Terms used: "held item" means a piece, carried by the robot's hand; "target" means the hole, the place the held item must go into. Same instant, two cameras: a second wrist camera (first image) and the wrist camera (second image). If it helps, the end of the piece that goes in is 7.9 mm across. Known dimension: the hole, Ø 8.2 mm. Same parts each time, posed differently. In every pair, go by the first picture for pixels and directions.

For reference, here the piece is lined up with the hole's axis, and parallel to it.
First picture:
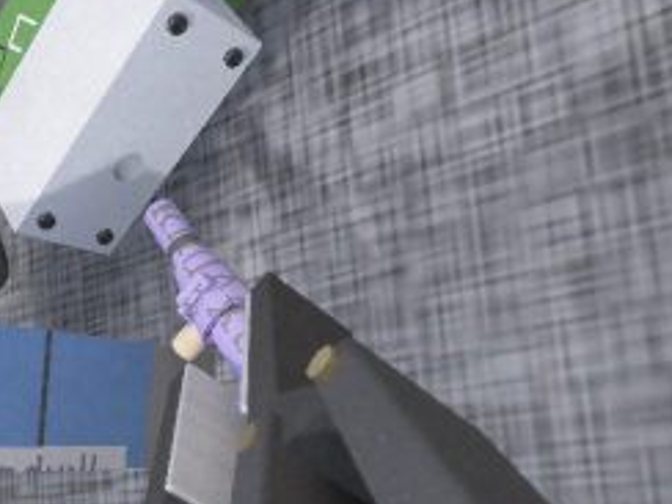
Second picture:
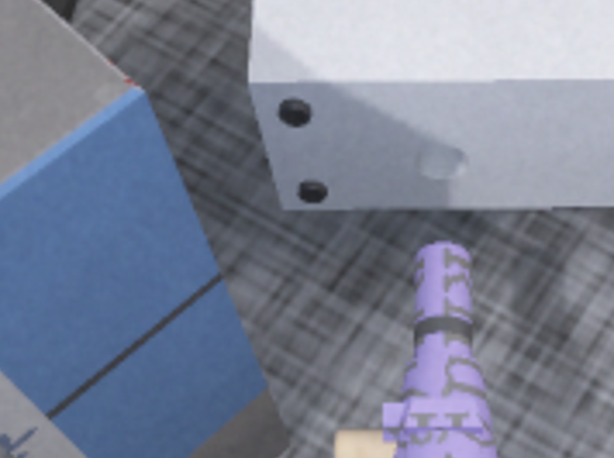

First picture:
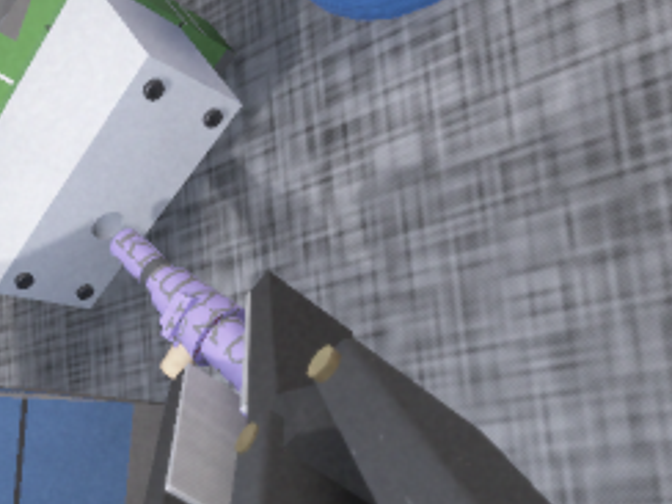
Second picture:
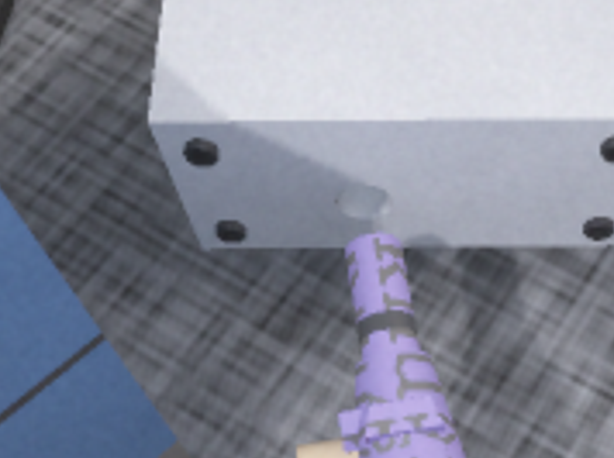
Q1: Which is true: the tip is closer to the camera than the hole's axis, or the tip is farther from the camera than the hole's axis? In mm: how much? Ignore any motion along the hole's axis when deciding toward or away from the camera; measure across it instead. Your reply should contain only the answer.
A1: 0.9 mm closer
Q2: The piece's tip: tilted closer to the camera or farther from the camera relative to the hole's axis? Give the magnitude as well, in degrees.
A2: 0 degrees
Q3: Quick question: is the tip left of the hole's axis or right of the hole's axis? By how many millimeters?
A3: 1.1 mm right

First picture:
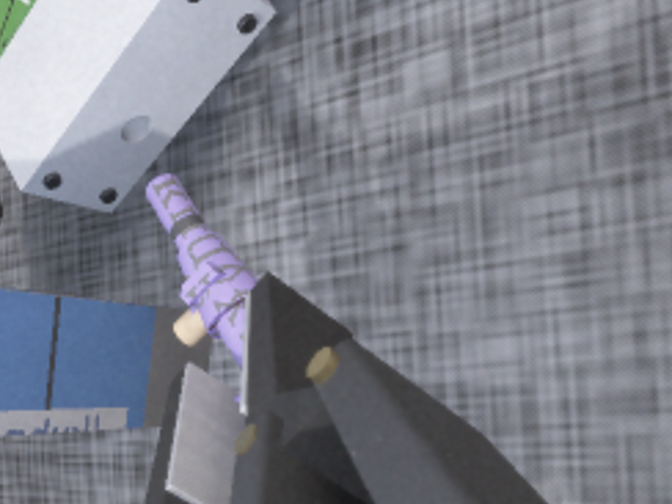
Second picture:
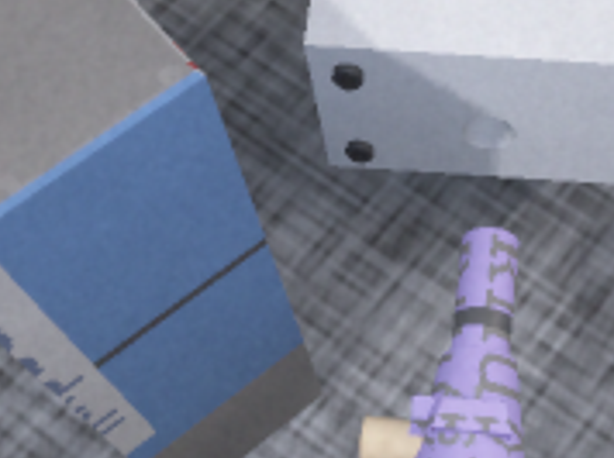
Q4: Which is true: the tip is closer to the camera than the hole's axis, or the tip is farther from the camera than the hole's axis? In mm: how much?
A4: 7.3 mm closer
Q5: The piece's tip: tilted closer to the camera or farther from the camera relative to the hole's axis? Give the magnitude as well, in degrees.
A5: 3 degrees closer
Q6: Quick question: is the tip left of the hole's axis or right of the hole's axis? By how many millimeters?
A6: 2.1 mm left
